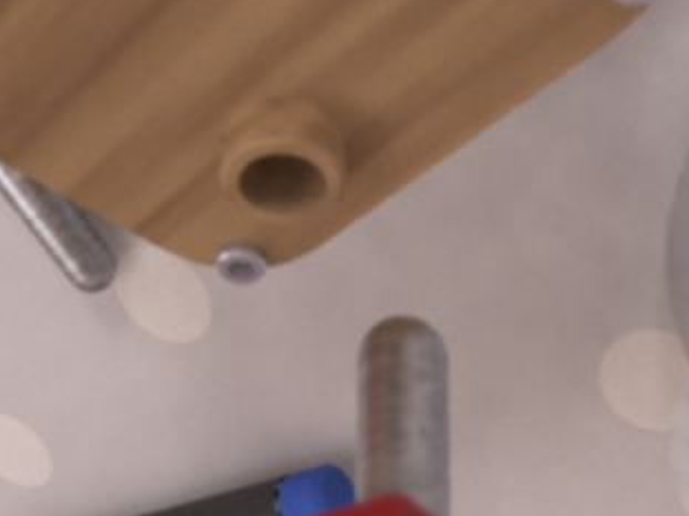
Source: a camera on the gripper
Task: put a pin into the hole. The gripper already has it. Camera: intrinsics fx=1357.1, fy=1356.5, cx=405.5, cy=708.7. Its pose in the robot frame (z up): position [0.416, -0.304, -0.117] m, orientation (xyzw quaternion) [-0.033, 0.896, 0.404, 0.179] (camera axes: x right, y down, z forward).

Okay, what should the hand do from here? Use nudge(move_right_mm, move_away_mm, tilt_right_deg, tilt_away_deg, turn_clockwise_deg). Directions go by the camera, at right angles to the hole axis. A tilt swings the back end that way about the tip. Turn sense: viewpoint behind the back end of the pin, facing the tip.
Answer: nudge(-11.1, 7.5, 0, 0, 0)
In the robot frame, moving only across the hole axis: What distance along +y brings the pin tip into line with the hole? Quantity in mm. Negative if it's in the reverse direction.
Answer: 5.3
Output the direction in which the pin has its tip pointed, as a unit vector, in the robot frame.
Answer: [0.29, -0.39, -0.87]
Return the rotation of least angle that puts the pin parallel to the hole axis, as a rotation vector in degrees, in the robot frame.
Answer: [0, 0, 0]
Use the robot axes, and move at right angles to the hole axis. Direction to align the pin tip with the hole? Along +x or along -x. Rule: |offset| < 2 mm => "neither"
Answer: +x
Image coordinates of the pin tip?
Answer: (402, 324)
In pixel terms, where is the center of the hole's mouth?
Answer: (283, 185)
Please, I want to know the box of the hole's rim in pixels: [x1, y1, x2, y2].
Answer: [238, 153, 328, 215]
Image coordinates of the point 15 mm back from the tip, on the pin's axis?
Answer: (403, 477)
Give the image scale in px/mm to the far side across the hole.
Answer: 7.1
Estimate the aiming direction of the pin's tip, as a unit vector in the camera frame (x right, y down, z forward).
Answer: [0.00, -0.95, 0.33]
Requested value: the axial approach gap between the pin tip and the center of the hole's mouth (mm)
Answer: 20.6 mm
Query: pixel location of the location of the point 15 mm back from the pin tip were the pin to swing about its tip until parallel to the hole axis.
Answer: (403, 477)
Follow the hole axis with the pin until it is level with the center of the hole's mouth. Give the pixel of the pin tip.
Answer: (401, 133)
